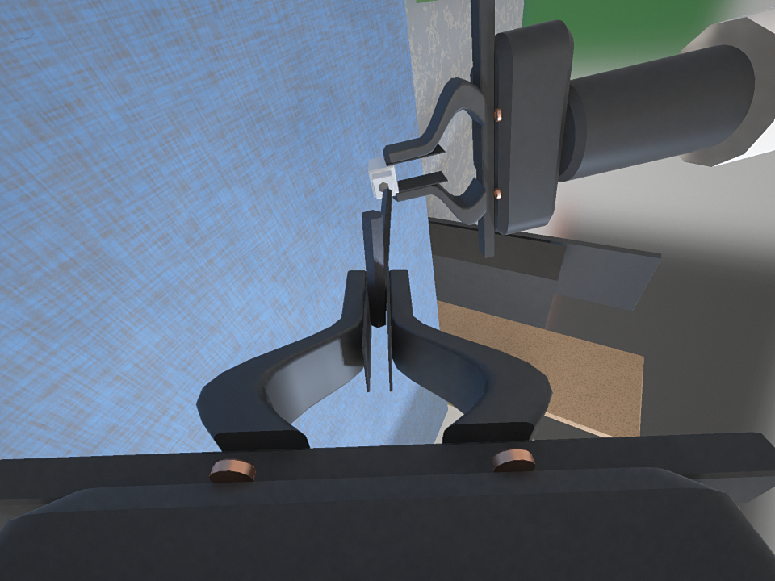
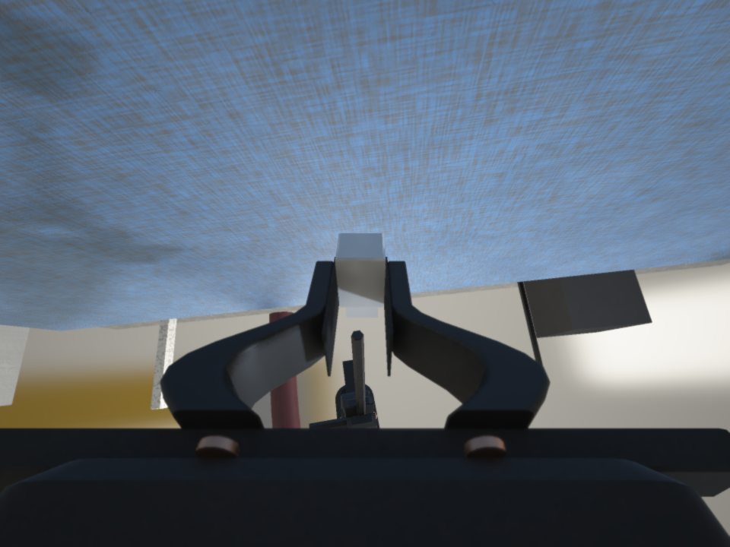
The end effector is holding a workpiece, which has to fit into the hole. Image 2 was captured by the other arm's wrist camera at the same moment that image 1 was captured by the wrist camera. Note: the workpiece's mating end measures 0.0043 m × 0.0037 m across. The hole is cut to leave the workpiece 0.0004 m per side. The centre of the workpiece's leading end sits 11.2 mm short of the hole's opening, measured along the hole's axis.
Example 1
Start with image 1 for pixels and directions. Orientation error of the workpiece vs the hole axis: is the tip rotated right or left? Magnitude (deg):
right, 3°

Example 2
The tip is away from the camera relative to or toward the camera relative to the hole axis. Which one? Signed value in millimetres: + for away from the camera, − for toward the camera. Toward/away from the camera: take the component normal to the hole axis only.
-2

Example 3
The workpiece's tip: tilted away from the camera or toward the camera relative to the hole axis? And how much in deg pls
0°

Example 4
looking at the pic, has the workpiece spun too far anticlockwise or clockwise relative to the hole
clockwise
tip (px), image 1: [387, 192]
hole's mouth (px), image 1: [383, 187]
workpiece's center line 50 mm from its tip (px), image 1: [382, 261]
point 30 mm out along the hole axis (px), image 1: [384, 218]
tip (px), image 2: [357, 334]
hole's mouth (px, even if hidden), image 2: [362, 307]
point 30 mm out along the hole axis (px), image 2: [363, 361]
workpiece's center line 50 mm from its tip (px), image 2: [360, 399]
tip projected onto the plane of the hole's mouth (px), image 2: [356, 312]
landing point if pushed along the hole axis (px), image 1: [387, 182]
